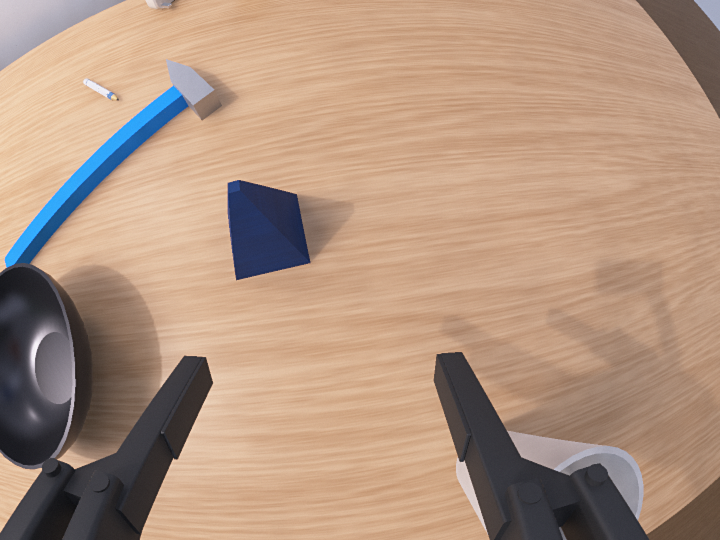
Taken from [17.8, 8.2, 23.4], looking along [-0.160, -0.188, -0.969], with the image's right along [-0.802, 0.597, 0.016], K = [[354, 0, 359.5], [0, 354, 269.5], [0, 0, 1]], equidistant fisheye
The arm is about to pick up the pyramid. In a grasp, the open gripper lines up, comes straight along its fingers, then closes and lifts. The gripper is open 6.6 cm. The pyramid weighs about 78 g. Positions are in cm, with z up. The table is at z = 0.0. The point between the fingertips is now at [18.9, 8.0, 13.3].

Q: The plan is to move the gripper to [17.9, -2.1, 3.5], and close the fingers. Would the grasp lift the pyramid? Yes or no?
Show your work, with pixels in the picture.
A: Open fingertips: [206, 223] and [306, 218]
Their height above the table: 3.5 cm
Way in: clear.
The fingers overlap it by 2.3 cm from their tips.
Width at the pads: 3.4 cm
Once gripped, the pads press on it about 20° from head-on.
Weight: about 78 g
Center of mass: [259, 224]
The pads can hold that.
Answer: Yes

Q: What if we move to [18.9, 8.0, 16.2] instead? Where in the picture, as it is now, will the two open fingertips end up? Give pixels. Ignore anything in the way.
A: [161, 371] and [465, 370]

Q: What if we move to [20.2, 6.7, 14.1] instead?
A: [146, 359] and [372, 364]
